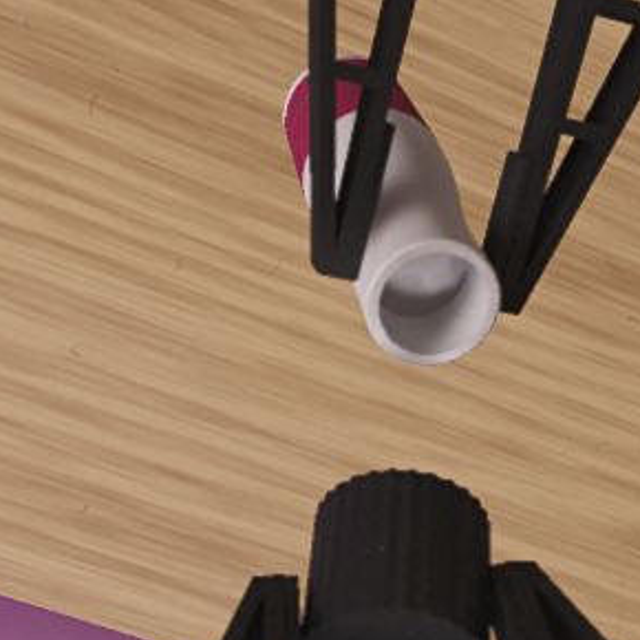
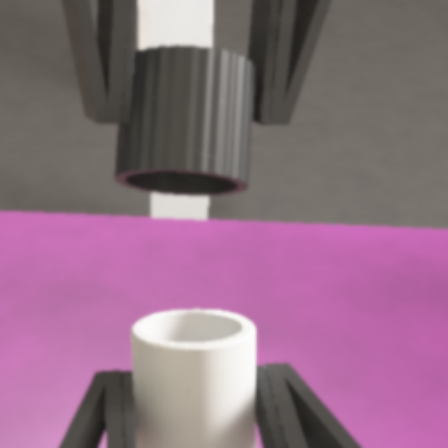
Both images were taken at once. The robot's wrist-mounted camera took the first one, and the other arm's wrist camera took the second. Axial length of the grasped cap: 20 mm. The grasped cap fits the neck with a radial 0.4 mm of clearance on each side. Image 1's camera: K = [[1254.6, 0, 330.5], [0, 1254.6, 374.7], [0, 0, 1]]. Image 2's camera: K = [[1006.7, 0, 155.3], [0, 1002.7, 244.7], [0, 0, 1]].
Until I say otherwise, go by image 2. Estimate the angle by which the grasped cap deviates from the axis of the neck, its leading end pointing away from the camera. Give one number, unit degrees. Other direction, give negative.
-21

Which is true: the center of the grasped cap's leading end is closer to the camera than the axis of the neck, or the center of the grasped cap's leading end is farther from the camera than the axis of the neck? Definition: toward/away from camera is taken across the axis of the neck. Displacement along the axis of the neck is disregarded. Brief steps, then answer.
Image 2: leading end at (181, 183), neck at (192, 327)
Image 1: leading end at (402, 525), neck at (433, 305)
Let g be the gap along the axis, d the offset away from image 2's camera, and s the offset to the right in image 2
s ≈ -1.2 mm
In image 2 it looks 24.2 mm out along the axis: 0.95 g + 0.31 d = 24.2
In image 1 it looks -15.7 mm across the axis (right is positive): -0.7 d - 0.72 s = -15.7
Solving: g = 17.8 mm, d = 23.7 mm
Final answer: farther

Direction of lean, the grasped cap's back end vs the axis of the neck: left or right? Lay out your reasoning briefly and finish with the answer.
Leading end at (181, 183)
20 mm back along its center line: (188, 69)
If it were straight, that would be at (178, 63)
The difference has a component of 9.8 px right
At about 5.98 px/mm, that's 9.8 / 5.98 = 1.6 mm
Its back end leans asin(1.6 / 20) = 5° that way, so its leading end points left
Final answer: right
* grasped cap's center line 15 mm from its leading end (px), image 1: (396, 624)
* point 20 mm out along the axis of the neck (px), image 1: (465, 372)
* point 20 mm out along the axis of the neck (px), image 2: (189, 195)
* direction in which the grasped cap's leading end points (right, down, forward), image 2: [-0.06, 0.99, -0.14]
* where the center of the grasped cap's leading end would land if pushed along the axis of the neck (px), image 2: (183, 284)
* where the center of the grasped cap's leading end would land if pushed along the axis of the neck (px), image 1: (381, 455)

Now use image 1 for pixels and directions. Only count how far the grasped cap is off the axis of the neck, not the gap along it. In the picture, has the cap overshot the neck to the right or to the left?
It has overshot to the left.

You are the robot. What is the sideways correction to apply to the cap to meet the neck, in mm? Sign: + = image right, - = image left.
+13.9 mm
